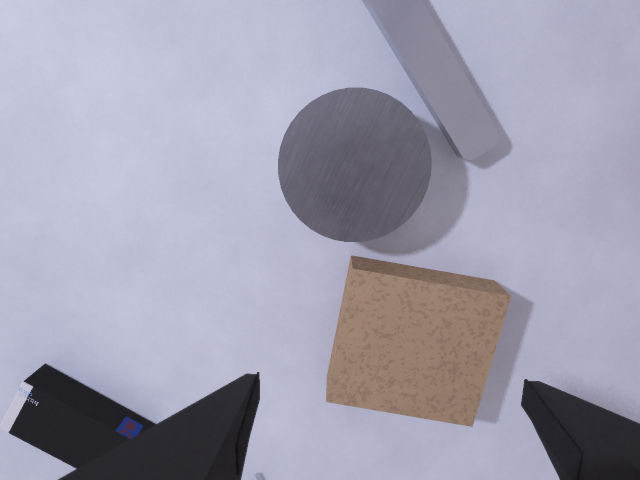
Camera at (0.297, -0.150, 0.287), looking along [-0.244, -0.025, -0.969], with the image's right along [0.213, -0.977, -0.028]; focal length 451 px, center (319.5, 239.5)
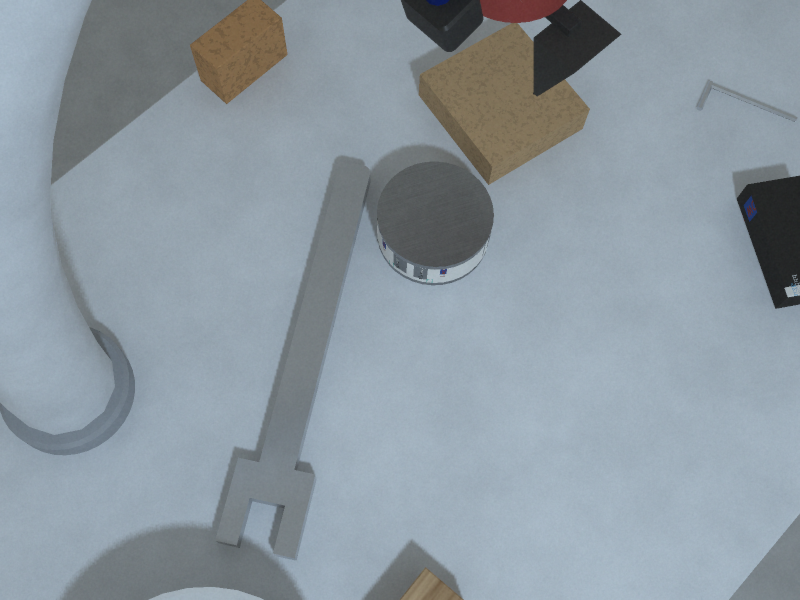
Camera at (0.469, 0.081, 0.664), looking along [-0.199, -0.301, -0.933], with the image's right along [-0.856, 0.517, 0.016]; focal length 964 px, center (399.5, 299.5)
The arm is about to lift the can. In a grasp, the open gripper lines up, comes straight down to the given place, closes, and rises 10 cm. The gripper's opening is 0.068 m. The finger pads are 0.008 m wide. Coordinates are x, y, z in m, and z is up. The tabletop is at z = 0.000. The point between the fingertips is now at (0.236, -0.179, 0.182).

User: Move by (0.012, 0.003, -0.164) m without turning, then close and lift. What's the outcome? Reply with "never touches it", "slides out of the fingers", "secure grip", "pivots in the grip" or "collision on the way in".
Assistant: collision on the way in

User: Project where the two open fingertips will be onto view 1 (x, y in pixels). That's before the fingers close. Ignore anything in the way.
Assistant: (301, 217) and (413, 219)

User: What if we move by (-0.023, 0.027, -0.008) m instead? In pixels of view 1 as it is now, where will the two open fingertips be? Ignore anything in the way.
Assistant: (157, 418) and (392, 425)

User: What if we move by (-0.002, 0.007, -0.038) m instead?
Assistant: (258, 323) and (456, 328)
